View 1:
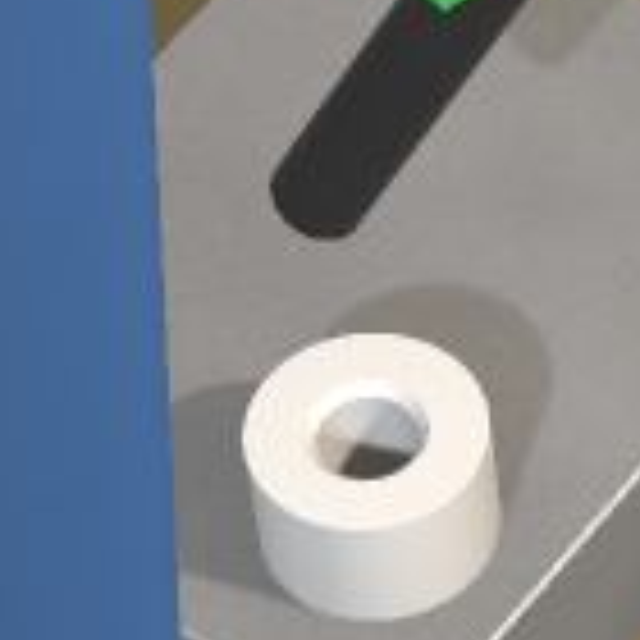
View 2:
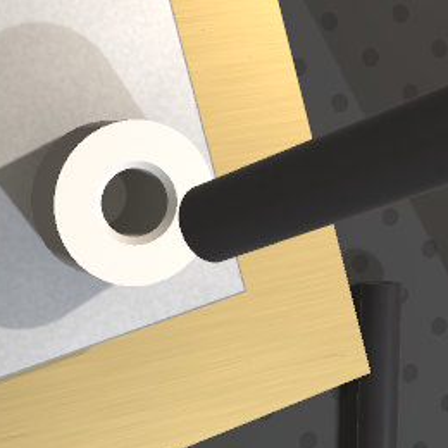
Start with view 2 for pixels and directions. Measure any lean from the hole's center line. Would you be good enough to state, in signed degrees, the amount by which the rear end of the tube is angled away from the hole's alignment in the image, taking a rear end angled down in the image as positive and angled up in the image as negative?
-21°
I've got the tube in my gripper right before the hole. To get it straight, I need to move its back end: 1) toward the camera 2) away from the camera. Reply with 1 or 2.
1
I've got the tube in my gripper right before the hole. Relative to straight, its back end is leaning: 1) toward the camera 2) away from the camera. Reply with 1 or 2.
2
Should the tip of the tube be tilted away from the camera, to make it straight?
Yes
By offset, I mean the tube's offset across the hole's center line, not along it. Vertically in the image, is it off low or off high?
Low
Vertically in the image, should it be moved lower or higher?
Higher
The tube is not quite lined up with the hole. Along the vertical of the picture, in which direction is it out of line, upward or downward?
Downward
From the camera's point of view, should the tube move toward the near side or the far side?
Toward the far side.
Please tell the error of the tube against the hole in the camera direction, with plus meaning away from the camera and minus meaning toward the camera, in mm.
-1.3 mm
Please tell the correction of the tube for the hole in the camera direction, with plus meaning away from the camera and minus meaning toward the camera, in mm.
+1.3 mm
